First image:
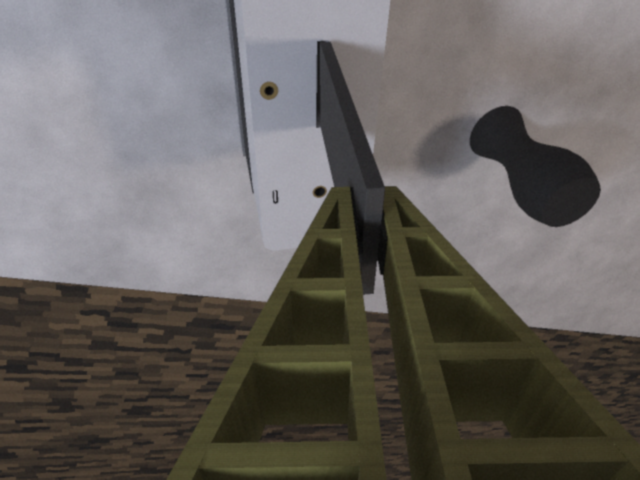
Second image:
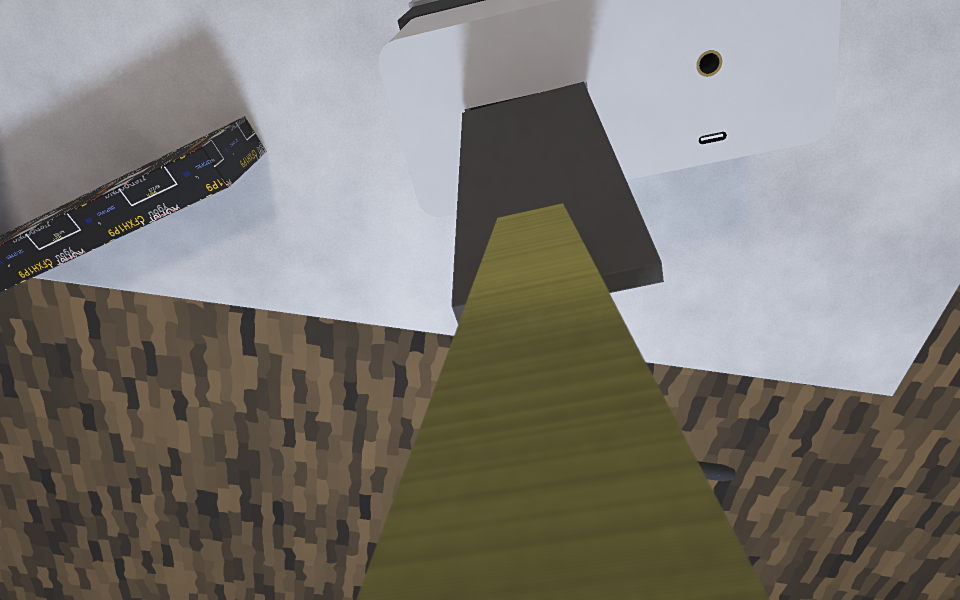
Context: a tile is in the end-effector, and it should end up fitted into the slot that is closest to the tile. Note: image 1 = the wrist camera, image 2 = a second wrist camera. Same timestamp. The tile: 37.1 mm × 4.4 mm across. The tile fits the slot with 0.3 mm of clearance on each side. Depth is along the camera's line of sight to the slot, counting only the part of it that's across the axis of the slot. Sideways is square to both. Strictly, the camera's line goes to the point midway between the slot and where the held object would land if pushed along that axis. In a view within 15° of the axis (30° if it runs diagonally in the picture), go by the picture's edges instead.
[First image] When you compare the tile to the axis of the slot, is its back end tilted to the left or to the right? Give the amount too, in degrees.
left, 6°

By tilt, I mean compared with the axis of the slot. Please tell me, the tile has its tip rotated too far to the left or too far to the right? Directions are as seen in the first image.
Too far to the right.

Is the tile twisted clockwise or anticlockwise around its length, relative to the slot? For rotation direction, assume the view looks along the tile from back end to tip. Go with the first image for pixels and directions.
anticlockwise

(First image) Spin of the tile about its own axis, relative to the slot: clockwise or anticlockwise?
anticlockwise
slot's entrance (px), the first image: (322, 86)
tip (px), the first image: (325, 87)
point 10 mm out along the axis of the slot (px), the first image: (327, 96)
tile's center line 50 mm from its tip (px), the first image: (342, 149)
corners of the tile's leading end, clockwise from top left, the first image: (319, 41), (330, 41), (330, 127), (320, 128)
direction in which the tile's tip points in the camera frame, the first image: [-0.11, -0.67, 0.74]
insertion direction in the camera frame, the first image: [-0.22, -0.65, 0.73]
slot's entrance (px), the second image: (526, 103)
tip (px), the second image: (523, 104)
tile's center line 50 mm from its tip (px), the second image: (535, 175)
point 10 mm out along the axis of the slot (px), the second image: (527, 112)
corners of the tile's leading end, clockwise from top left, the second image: (462, 112), (583, 81), (585, 95), (466, 125)
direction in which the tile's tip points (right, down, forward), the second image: [0.00, -0.59, 0.81]
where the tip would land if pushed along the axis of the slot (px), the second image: (523, 101)
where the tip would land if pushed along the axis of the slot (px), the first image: (323, 85)

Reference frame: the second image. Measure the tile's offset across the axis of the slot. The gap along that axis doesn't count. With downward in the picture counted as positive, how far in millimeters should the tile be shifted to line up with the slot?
+0.6 mm

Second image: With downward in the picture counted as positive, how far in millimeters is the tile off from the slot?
-0.6 mm
